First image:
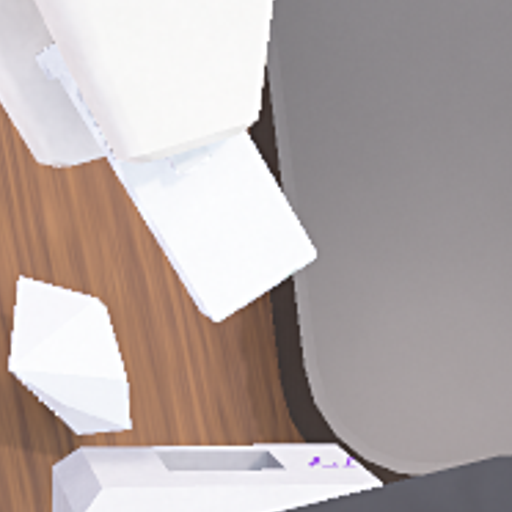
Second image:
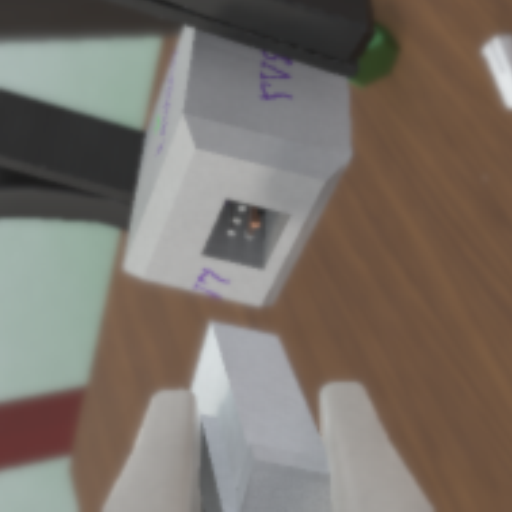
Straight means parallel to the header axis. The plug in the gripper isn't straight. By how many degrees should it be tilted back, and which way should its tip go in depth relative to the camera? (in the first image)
5.0°, tip toward the camera

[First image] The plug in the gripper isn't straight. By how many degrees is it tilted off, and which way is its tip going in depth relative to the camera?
5.0°, tip away from the camera

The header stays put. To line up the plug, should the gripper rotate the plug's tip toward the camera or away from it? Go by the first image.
Rotate the tip 5.0° toward the camera.

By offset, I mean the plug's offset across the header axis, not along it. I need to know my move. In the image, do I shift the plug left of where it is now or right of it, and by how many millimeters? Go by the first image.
Left of it, 2 mm

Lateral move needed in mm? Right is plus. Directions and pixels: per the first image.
-2 mm

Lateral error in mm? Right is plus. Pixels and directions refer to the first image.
2 mm

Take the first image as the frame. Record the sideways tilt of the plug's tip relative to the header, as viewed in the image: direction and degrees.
Right, 33.3°

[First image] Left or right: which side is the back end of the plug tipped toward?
Left

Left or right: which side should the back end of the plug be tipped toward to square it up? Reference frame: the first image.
Right
